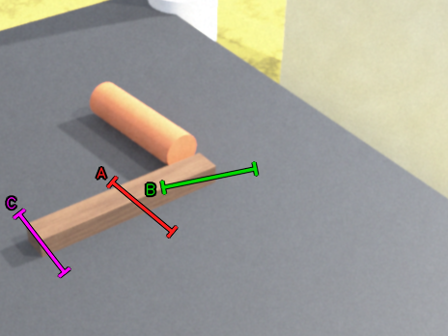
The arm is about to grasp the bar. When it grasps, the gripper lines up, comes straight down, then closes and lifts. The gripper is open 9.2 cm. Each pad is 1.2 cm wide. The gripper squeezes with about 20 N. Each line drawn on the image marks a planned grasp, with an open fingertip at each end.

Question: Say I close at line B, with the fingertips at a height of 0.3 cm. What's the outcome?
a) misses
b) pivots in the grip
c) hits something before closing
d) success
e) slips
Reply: c
